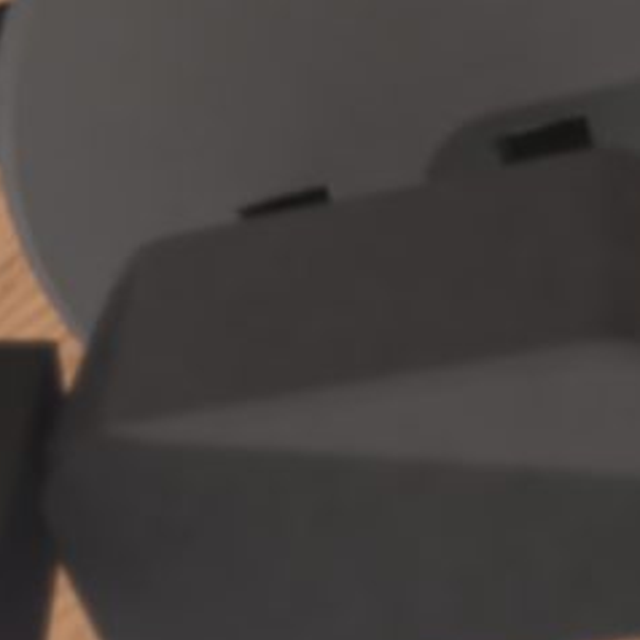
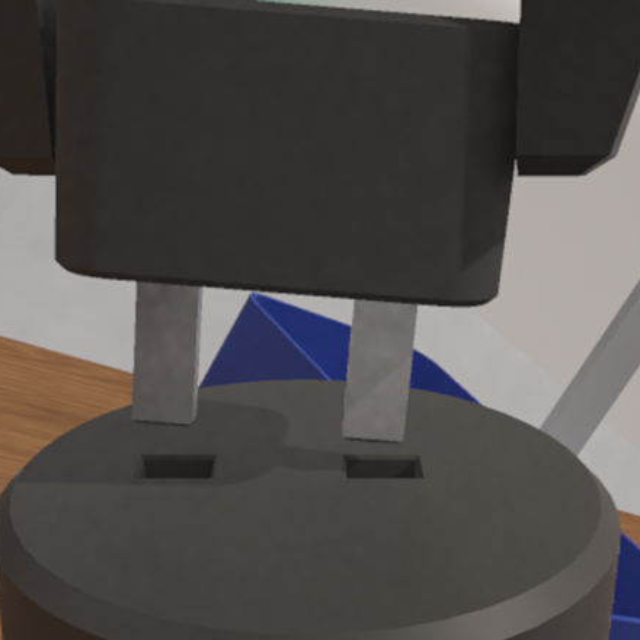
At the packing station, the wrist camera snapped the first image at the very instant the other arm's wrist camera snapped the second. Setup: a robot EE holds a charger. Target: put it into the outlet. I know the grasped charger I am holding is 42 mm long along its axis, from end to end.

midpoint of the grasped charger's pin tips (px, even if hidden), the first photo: (430, 211)
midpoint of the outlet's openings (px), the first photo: (418, 193)
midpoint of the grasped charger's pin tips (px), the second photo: (268, 429)
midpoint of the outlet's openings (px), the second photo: (279, 466)
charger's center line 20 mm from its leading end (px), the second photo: (281, 240)
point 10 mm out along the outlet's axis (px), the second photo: (278, 378)
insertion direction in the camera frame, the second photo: [0.00, 0.92, 0.39]
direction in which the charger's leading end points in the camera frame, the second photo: [-0.08, 0.95, 0.31]
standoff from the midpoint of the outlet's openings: 0.43 cm
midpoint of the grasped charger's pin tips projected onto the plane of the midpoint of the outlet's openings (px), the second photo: (268, 465)
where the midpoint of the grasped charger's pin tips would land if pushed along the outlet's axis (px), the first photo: (431, 190)
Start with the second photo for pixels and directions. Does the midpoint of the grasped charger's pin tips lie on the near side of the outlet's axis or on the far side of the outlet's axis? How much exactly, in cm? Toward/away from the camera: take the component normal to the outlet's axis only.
0.01 cm to the far side
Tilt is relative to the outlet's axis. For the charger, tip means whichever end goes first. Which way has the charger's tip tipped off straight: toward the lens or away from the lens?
Toward the lens, by 4.4°.
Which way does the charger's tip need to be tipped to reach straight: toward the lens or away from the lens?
Away from the lens, by 4.4°.
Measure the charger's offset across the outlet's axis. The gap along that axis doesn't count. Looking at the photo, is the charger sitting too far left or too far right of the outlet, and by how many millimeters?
Too far left, 1.1 mm
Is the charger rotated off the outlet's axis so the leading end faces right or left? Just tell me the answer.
left
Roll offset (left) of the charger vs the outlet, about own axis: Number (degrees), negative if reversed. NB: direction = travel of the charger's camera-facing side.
1.6
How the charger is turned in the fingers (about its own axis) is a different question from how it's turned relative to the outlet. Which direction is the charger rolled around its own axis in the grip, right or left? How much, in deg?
15.6° right
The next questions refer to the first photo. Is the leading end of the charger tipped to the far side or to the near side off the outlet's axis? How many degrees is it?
5.8° to the near side
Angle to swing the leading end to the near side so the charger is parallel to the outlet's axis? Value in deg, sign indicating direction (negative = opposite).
-5.8
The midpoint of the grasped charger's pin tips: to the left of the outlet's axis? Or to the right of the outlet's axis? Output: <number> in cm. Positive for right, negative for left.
0.11
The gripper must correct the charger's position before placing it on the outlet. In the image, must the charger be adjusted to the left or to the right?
To the left
